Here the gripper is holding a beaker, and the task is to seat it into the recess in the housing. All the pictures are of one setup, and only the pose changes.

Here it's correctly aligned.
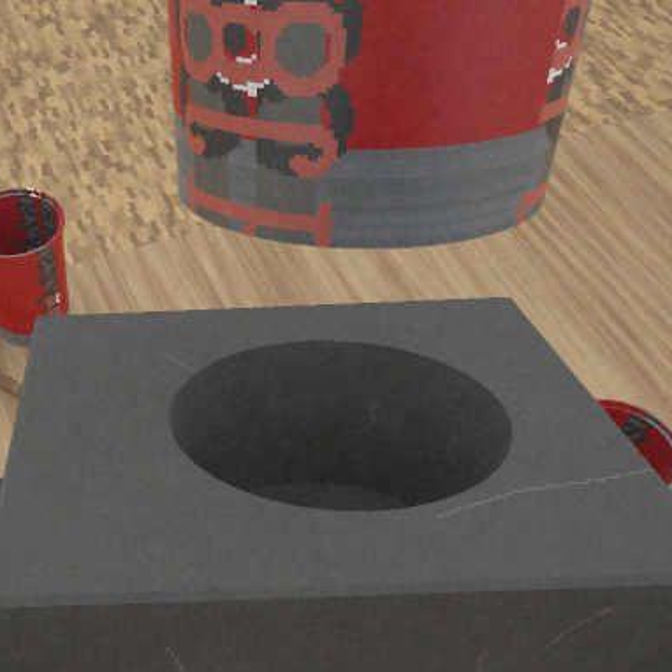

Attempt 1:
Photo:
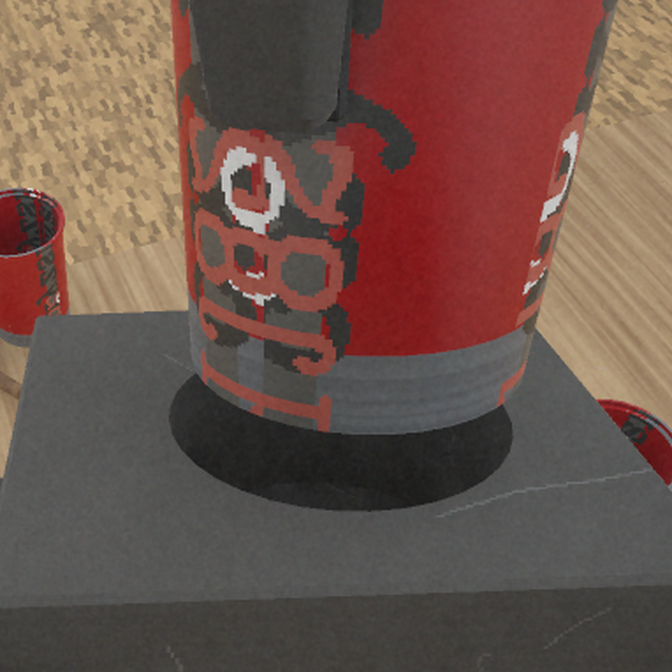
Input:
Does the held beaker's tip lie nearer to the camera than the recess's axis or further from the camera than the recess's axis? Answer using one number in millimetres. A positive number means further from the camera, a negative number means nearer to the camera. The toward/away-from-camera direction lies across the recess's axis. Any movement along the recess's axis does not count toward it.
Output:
-0.5

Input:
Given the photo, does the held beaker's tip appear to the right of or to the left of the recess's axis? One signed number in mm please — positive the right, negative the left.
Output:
1.3

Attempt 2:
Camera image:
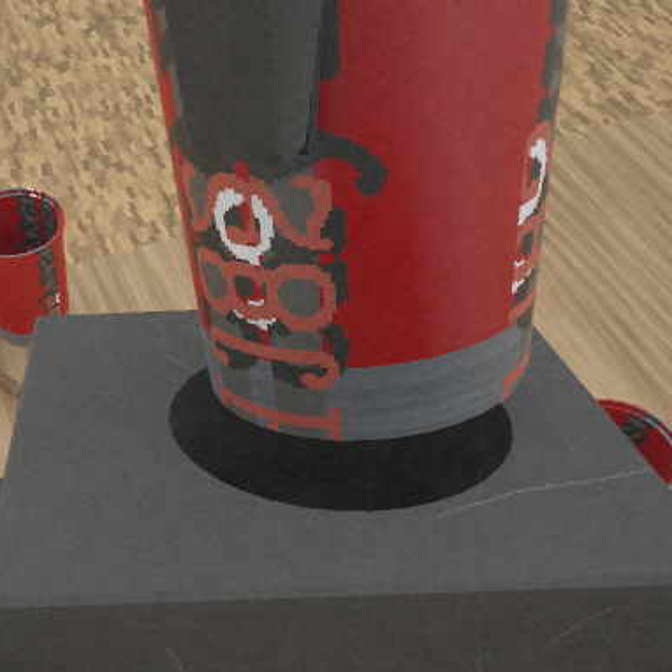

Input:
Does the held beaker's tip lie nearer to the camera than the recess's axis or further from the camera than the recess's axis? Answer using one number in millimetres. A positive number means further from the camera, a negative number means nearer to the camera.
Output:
4.6

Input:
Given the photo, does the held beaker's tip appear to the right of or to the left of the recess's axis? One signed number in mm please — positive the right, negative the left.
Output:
2.6

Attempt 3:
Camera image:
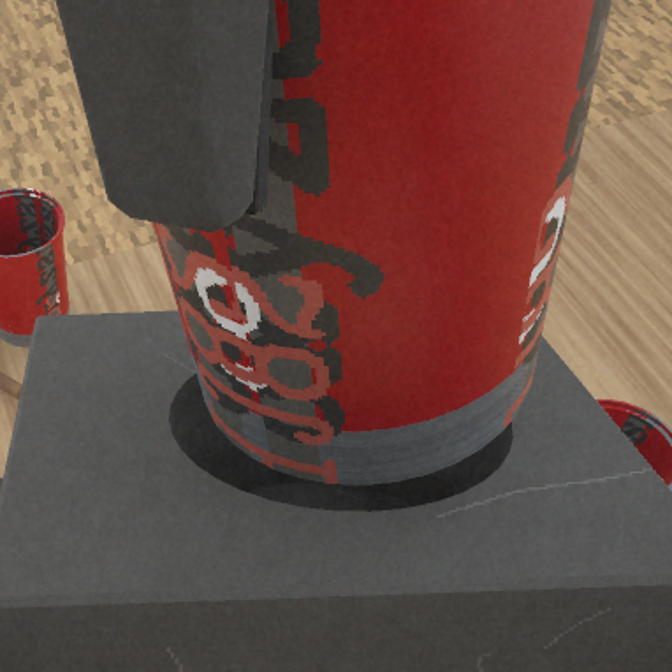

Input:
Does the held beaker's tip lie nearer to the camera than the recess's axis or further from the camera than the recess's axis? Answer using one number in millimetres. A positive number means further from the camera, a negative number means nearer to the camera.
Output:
-0.9

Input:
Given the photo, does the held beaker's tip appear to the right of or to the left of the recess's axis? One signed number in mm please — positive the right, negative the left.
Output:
2.3

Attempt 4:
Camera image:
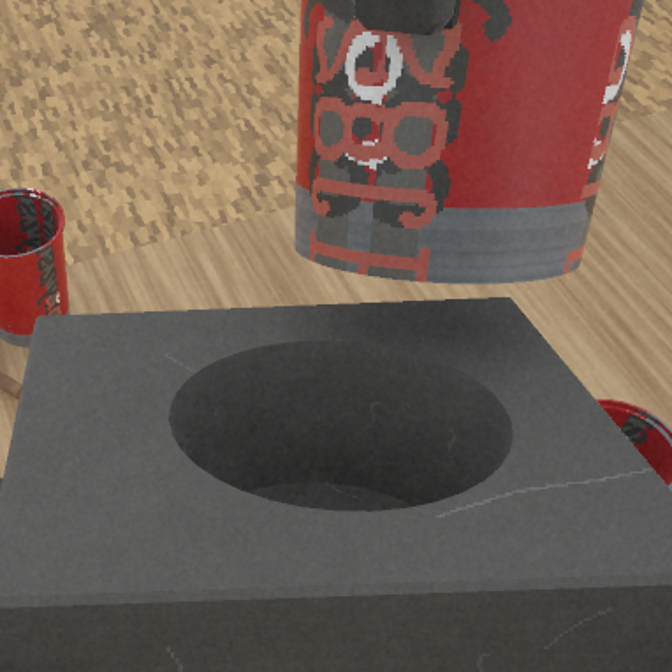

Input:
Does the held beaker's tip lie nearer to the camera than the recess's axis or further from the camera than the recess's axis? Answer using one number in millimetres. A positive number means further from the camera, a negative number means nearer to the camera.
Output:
27.8

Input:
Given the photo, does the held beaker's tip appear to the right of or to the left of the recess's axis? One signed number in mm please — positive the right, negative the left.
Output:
9.7

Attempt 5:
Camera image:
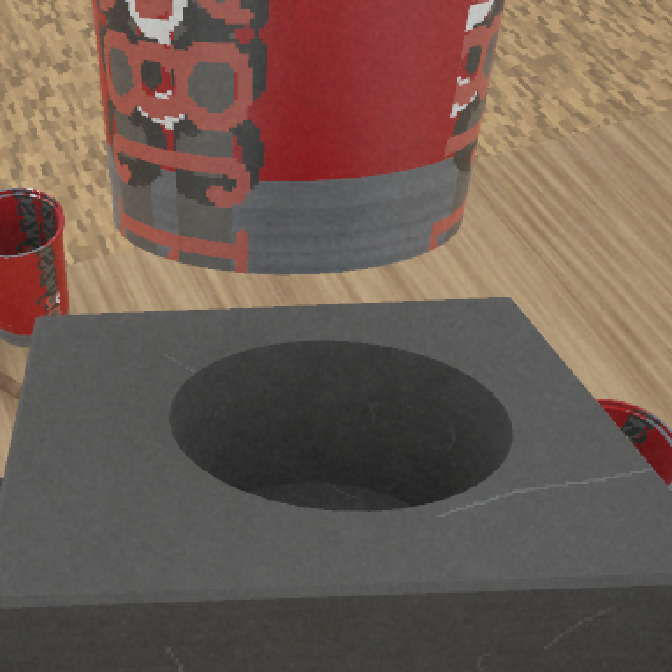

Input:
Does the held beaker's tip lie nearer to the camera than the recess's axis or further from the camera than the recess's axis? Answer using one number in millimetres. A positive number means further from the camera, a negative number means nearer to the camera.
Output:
1.0

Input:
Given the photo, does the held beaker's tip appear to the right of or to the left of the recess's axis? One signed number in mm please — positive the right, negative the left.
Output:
-7.3

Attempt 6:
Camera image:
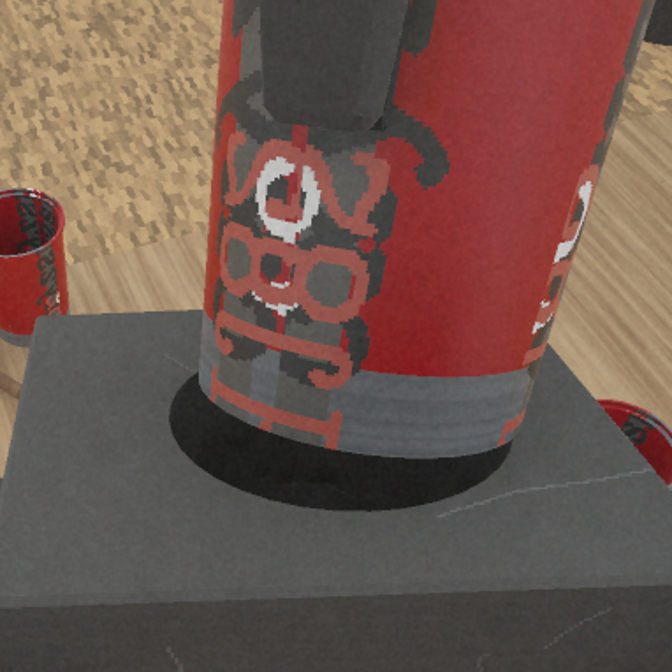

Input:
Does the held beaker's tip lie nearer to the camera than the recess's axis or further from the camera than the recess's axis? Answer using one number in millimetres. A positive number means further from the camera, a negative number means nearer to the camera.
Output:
-0.9

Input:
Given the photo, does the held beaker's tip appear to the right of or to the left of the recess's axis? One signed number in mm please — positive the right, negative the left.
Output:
2.0

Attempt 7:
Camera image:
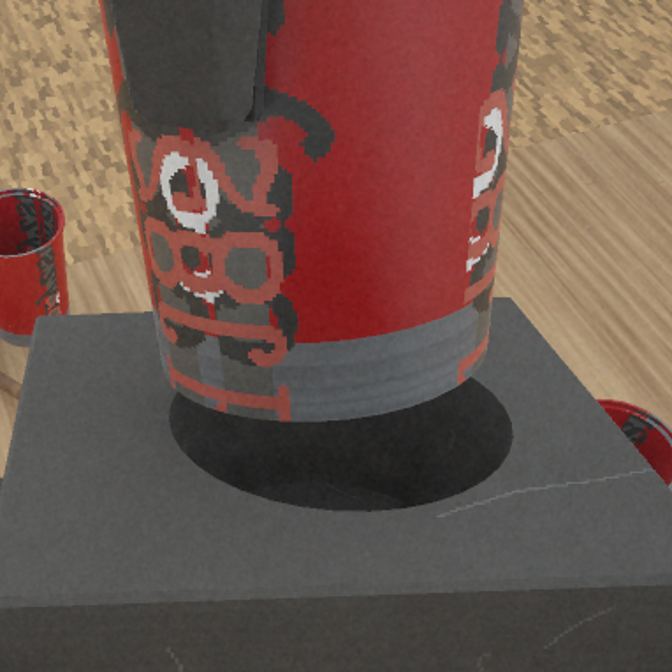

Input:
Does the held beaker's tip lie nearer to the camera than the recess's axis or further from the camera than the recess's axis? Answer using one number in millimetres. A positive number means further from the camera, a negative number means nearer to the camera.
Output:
1.1

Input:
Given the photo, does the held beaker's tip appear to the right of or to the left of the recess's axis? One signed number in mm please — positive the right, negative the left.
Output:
-2.6
